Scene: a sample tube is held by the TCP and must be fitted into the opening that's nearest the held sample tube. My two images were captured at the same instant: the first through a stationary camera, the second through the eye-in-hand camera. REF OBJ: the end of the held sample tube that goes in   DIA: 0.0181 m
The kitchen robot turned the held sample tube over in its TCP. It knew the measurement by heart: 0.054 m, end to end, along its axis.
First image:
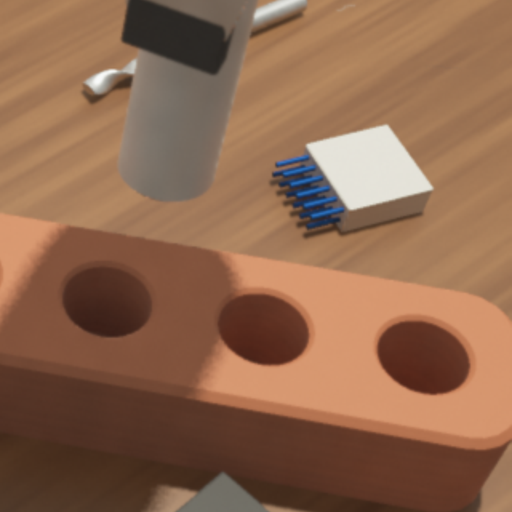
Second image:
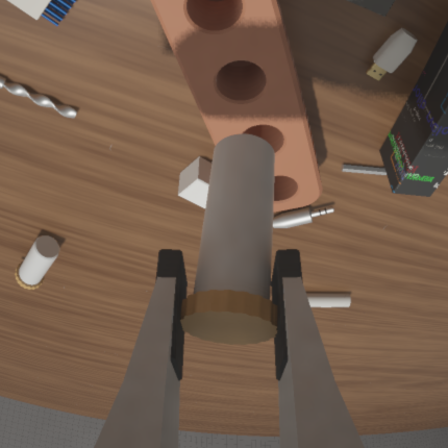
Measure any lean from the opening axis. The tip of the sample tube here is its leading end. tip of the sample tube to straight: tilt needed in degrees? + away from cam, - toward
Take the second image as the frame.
+2°
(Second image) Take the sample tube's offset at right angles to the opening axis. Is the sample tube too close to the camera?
Yes.
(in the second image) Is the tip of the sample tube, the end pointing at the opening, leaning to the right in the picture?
Yes
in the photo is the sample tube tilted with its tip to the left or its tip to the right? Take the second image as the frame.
right
